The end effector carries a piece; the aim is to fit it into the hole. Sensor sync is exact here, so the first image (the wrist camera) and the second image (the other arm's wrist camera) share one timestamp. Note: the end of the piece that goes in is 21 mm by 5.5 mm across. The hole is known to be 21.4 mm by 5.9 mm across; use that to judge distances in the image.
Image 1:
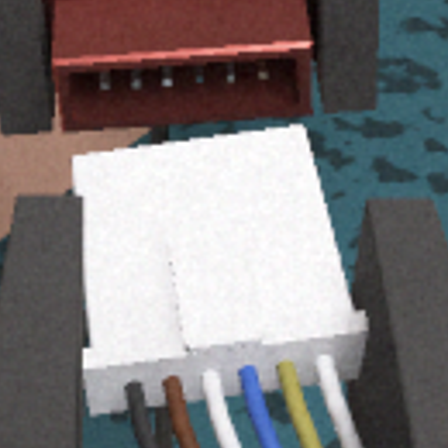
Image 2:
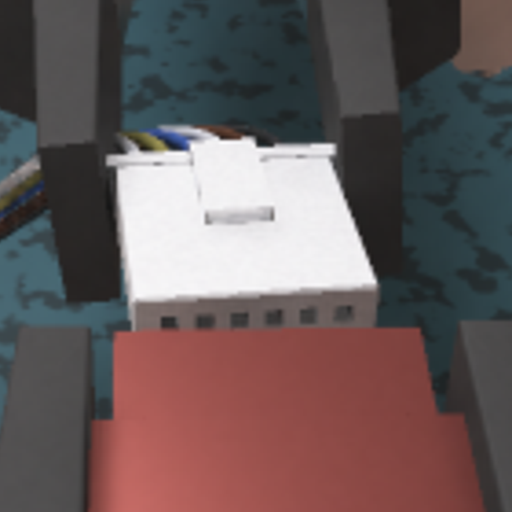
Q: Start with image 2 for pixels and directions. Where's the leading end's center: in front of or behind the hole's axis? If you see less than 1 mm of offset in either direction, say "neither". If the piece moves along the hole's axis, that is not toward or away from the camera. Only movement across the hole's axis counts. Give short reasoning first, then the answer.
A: Image 2: leading end at (256, 319), hole at (264, 365)
Image 1: leading end at (189, 160), hole at (184, 90)
Let g be the gap along the axis, d the offset away from image 2's camera, and s the offset to the right in image 2
s ≈ -0.3 mm
In image 2 it looks 3.9 mm out along the axis: 0.69 g - 0.73 d = 3.9
In image 1 it looks 6.3 mm out along the axis: 0.59 g + 0.81 d - 0.06 s = 6.3
Solving: g = 7.8 mm, d = 2.1 mm
Answer: behind
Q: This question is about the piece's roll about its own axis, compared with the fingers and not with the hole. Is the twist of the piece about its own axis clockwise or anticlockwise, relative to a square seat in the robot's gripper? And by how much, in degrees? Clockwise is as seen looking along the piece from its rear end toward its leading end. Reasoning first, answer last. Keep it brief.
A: Across its leading end, its midline runs from (134, 326) to (377, 312)
Square in the fingers, that would run from (135, 337) to (378, 301)
So it's rolled about 6° anticlockwise
Answer: 6 degrees anticlockwise
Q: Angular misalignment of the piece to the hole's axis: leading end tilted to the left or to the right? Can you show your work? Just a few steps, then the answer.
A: Leading end at (256, 319)
20 mm back along its center line: (225, 198)
If it were straight, that would be at (244, 179)
The difference has a component of 21.0 px to the left
At about 10.48 px/mm, that's 21.0 / 10.48 = 2.0 mm
Its rear end leans asin(2.0 / 20) = 6° that way, so its leading end points to the right
Answer: right
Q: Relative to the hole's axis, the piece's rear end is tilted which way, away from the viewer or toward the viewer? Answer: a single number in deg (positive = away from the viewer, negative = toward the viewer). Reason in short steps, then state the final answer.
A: Leading end at (256, 319)
20 mm back along its center line: (225, 198)
If it were straight, that would be at (244, 179)
The difference has a component of 15.8 px away from the viewer
At about 8.47 px/mm, that's 15.8 / 8.47 = 1.9 mm
Its rear end leans asin(1.9 / 20) = 5° that way, so its leading end points toward the viewer
Answer: 5
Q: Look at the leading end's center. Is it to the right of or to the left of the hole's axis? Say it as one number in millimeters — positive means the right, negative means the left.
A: -0.3
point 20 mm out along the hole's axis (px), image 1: (190, 231)
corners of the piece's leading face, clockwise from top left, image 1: (70, 154), (304, 122), (304, 166), (77, 197)
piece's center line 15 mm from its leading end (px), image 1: (212, 285)
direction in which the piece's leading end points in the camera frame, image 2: [0.11, 0.58, -0.81]
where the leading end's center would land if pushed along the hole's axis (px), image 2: (262, 383)
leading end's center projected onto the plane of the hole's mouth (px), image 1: (186, 108)
